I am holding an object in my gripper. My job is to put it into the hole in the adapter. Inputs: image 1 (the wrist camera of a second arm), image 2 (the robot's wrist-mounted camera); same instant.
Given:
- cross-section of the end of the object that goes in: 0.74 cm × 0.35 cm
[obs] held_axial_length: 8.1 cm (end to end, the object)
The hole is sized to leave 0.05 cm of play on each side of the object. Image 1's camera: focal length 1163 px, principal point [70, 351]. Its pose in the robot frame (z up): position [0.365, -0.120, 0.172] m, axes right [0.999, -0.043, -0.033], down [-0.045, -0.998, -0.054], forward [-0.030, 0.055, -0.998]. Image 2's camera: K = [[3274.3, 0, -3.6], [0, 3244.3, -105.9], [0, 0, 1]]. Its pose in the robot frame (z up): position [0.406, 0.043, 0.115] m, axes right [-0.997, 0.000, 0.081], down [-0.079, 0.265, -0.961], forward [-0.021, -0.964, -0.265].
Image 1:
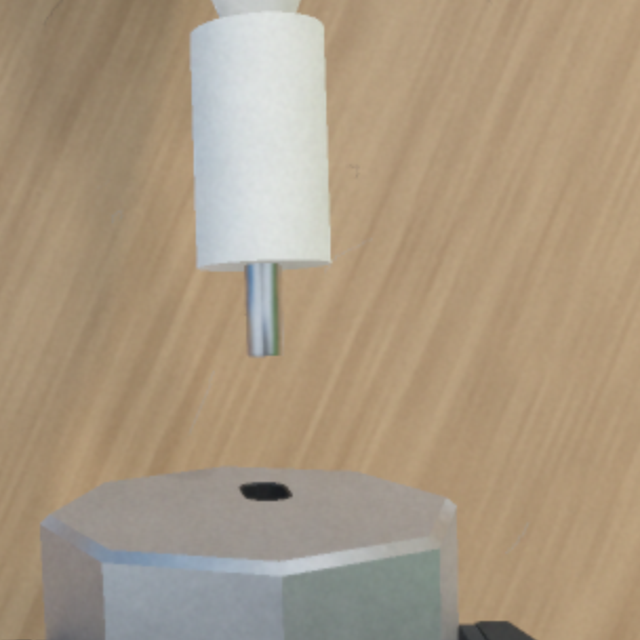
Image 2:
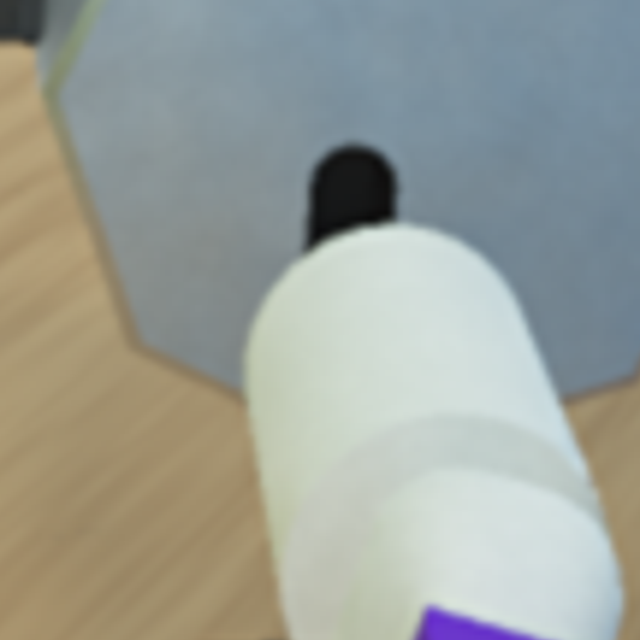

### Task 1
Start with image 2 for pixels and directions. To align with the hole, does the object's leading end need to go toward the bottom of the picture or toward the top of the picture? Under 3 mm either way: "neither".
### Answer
neither
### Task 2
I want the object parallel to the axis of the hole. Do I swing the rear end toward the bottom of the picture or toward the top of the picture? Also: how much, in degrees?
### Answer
Up, 6°
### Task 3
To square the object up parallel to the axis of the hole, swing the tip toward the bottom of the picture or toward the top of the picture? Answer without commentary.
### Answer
Down
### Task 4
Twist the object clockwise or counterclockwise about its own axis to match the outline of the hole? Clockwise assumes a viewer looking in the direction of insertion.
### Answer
Counterclockwise
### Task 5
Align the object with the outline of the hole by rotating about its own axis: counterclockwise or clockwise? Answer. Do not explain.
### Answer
Counterclockwise
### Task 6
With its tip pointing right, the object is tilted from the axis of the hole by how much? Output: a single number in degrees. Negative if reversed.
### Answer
1
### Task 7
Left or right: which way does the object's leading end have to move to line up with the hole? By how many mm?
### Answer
Right, 0.8 mm
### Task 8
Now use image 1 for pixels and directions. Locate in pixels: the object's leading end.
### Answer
[266, 356]
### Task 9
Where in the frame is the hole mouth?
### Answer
[265, 491]
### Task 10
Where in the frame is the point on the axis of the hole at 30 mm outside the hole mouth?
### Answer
[256, 200]
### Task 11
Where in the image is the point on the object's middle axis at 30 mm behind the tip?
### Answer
[257, 68]
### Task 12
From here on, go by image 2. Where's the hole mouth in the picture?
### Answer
[351, 221]
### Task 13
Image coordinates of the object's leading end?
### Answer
[367, 301]
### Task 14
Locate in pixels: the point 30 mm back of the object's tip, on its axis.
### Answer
[435, 539]
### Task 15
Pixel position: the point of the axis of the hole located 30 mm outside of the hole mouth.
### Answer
[427, 356]
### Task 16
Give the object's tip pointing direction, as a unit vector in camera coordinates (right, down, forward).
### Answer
[0.01, -0.22, 0.98]
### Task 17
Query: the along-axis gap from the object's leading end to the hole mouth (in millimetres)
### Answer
13.9 mm
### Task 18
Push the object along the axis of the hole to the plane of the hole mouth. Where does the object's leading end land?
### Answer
[336, 243]
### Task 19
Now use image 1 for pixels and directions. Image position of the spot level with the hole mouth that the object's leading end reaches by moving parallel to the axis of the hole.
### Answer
[270, 488]
